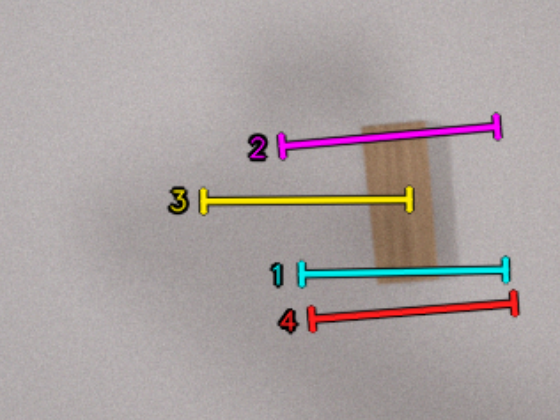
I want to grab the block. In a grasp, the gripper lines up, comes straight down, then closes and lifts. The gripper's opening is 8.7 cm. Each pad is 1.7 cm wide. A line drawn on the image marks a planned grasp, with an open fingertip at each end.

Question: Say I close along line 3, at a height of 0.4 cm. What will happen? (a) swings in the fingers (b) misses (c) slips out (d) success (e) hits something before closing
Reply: e
